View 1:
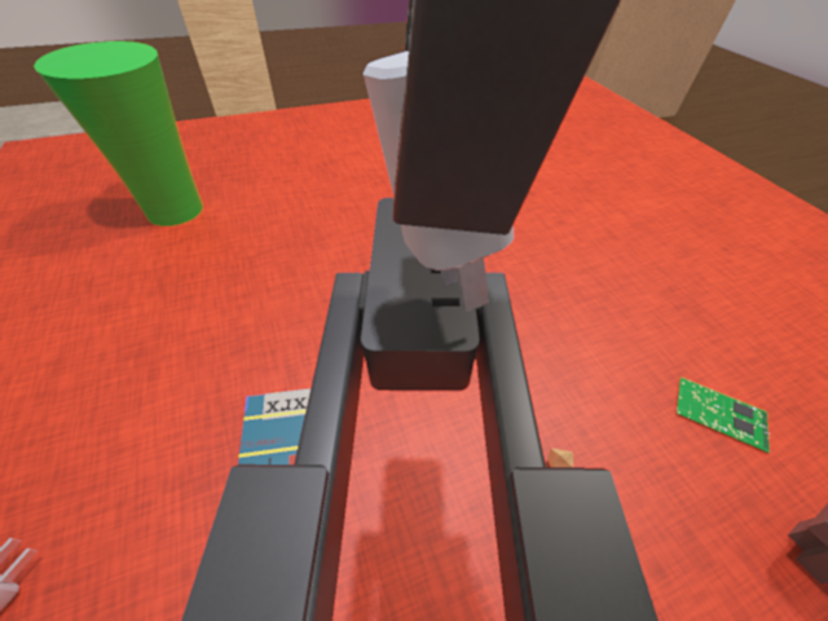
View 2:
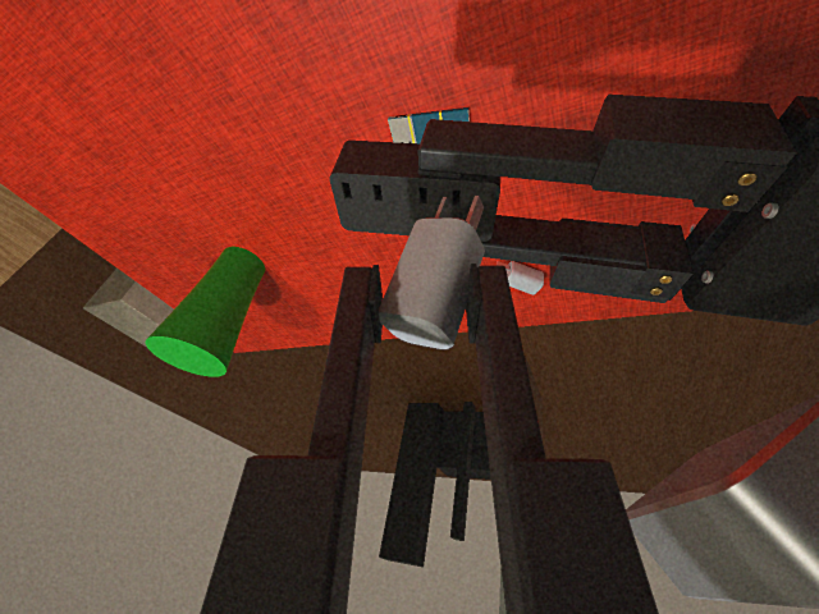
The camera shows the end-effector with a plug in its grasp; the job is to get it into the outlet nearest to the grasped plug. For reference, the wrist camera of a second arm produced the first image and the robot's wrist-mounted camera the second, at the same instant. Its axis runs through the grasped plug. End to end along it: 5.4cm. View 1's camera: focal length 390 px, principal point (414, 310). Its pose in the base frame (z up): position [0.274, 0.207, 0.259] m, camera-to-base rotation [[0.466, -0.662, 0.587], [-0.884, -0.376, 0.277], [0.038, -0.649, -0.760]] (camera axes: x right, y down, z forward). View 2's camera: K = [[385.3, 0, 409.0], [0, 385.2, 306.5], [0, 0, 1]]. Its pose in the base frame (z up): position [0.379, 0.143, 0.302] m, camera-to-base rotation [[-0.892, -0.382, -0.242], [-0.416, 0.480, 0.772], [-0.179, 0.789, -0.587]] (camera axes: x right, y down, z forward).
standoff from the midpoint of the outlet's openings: 6.9 mm
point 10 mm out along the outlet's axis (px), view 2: (436, 215)

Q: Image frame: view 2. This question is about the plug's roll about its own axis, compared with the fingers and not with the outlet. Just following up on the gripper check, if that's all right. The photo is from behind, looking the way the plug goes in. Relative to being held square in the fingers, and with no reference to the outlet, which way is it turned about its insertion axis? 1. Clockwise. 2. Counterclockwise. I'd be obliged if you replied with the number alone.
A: 2

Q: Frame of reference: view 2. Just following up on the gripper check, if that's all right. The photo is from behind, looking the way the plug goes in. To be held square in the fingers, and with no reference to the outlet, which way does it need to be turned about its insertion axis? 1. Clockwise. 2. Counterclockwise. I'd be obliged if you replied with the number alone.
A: 1

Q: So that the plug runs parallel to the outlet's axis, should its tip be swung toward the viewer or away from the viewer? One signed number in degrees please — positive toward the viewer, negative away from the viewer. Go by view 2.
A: -12

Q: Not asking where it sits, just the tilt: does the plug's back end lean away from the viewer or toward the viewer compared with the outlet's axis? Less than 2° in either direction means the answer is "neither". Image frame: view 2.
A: away

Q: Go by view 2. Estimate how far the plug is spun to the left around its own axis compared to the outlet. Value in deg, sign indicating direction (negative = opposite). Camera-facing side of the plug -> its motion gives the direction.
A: +22
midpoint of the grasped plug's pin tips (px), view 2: (463, 201)
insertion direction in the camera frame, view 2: [0.16, -0.82, 0.55]
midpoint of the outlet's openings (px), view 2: (439, 197)
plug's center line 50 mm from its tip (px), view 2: (417, 323)
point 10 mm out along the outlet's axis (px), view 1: (446, 260)
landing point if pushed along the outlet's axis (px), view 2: (465, 189)
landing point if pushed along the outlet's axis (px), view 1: (462, 310)

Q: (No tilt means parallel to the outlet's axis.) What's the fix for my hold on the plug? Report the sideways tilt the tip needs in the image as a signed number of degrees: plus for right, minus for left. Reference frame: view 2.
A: -11°
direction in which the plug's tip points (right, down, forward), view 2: [0.34, -0.87, 0.34]
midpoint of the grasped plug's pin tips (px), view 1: (465, 294)

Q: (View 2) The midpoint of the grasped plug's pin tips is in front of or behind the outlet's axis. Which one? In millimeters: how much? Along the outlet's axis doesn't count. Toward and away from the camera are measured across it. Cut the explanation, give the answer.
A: in front, 5.3 mm

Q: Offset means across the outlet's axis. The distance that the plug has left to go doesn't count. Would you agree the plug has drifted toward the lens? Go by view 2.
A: Yes
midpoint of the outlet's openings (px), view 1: (444, 285)
